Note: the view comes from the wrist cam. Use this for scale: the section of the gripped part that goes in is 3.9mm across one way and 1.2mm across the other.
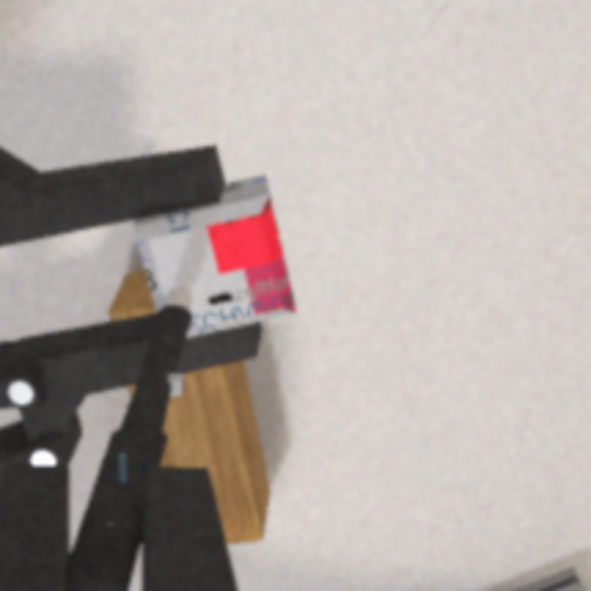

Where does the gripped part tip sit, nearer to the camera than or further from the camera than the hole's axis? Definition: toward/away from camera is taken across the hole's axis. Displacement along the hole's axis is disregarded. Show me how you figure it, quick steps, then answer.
Leading end at (182, 288), hole at (220, 298)
Gap along the axis ≈ 0.2 mm
Pushed straight in, it lands at (182, 288)
Its miss has a component of 9.6 px nearer to the camera
Scale that way ≈ 5.39 px/mm
Offset = 9.6 / 5.39 = 1.8 mm
Answer: nearer

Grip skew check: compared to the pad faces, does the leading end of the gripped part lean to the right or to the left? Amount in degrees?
right, 8°

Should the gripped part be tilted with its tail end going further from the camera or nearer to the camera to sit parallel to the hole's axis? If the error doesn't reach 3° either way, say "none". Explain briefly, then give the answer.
If it were straight, the gripped part would be seen about 21° from end-on
It's seen about 23° from end-on
Its tail end leans 23 - 21 = 2° further from the camera, so its leading end points nearer to the camera
Answer: none

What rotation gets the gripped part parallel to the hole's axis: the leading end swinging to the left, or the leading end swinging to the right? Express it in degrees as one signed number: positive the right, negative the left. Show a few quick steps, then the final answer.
Leading end at (182, 288)
50 mm back along its center line: (142, 425)
If it were straight, that would be at (173, 418)
The difference has a component of 31.2 px to the left
At about 7.42 px/mm, that's 31.2 / 7.42 = 4.2 mm
Its tail end leans asin(4.2 / 50) = 5° that way, so its leading end points to the right
Answer: -5
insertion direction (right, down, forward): [0.07, -0.35, 0.94]
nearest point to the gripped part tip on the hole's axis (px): (220, 299)
